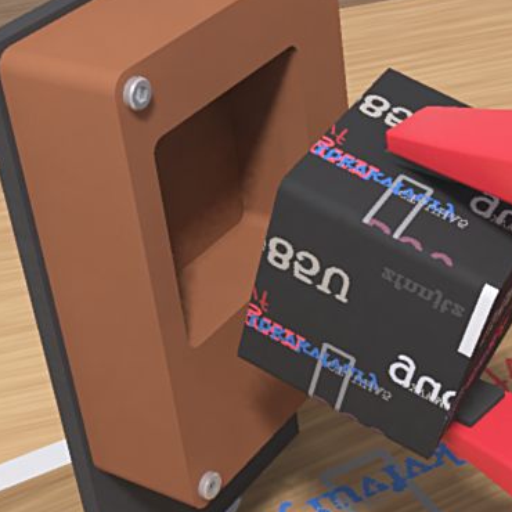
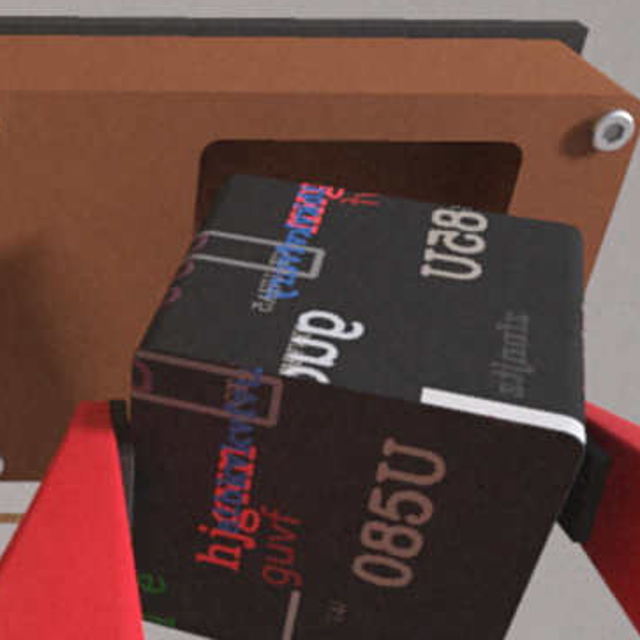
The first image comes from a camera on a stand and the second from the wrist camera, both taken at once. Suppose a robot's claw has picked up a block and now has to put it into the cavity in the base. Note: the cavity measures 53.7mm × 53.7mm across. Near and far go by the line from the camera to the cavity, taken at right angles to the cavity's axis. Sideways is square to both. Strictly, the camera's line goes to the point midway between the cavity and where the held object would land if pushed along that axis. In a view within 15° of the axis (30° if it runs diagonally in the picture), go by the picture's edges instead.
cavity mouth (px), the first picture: (244, 195)
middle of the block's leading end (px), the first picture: (314, 210)
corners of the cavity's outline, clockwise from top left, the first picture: (151, 143), (296, 41), (319, 236), (190, 353)
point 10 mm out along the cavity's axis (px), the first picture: (280, 204)
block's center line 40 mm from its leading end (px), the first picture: (475, 293)
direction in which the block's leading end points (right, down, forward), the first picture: [-0.87, -0.44, 0.21]
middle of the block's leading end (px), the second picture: (364, 341)
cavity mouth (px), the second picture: (337, 286)
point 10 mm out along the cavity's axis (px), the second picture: (349, 313)
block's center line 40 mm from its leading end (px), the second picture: (324, 504)
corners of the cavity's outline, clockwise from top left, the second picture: (201, 139), (527, 141), (451, 410), (176, 408)
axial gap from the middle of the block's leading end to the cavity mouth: 19 mm
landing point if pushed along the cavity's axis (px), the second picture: (339, 286)
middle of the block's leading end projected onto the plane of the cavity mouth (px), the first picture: (244, 193)
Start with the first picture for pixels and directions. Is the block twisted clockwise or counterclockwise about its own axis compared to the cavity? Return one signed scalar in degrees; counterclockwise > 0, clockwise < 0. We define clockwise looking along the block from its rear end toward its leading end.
0
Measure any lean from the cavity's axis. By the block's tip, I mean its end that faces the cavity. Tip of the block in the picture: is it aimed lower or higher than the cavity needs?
higher
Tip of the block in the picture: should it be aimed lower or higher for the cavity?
lower
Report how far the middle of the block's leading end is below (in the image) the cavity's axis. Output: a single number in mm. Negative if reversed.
0
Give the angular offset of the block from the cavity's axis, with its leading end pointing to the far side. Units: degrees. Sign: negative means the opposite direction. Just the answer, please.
-17
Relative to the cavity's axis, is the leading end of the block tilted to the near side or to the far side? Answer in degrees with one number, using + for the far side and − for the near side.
-17
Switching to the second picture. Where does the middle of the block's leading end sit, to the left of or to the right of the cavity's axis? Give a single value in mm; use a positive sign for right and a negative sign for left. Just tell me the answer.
0
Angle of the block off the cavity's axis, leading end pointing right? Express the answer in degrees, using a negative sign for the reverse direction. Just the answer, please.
20
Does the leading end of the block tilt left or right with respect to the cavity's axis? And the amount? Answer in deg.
right, 20°
